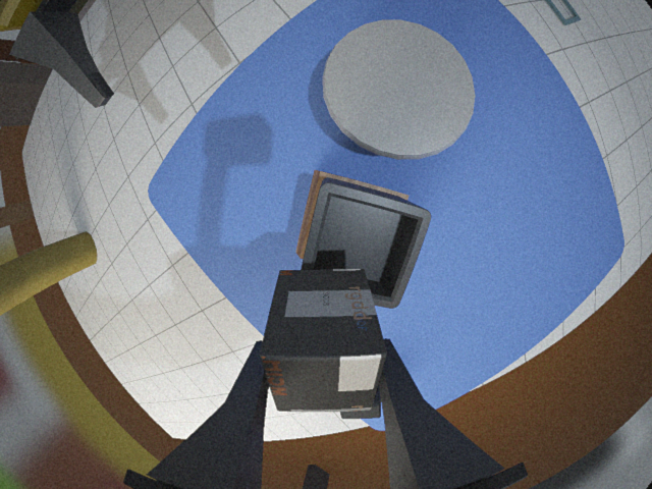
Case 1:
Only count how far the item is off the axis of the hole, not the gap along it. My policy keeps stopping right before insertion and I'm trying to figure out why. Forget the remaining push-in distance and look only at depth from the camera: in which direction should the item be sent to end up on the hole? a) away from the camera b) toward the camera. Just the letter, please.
b

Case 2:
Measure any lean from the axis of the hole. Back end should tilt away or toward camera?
toward

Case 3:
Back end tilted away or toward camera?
away

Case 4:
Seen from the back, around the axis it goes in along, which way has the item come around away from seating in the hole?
Counterclockwise

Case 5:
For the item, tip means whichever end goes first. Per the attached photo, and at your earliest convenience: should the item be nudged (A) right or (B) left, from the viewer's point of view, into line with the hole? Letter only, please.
A

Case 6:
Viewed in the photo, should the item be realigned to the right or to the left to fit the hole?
Right
